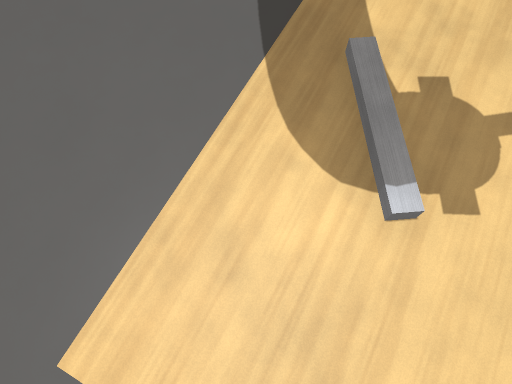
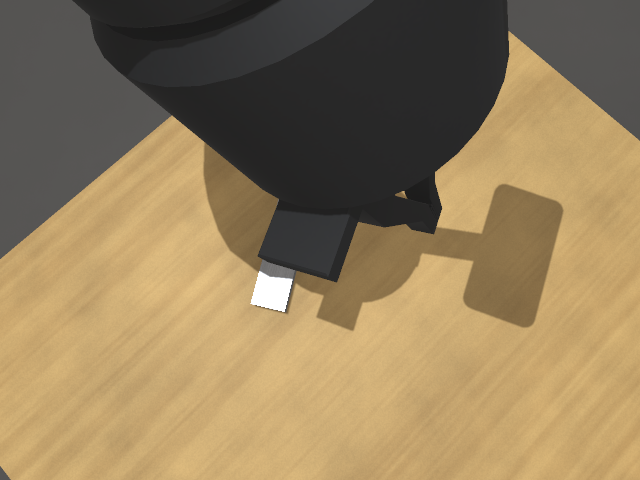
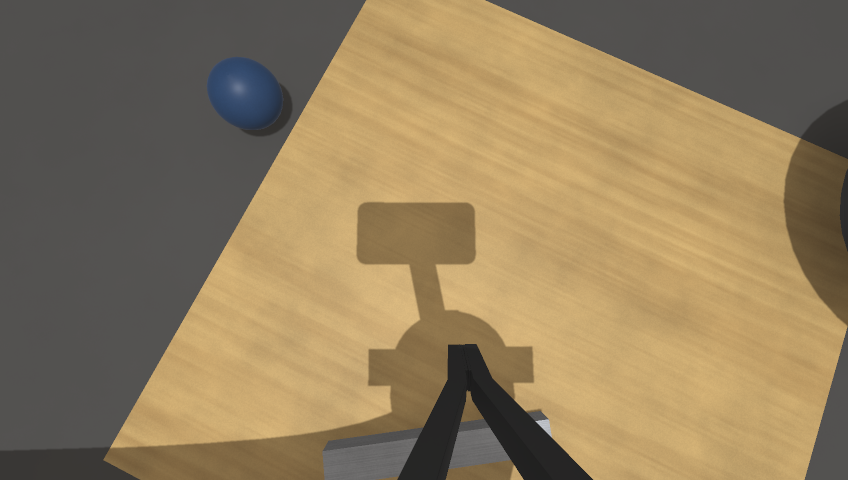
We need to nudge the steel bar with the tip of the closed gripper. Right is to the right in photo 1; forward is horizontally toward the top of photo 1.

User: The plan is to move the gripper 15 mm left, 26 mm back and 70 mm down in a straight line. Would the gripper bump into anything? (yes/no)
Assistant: yes
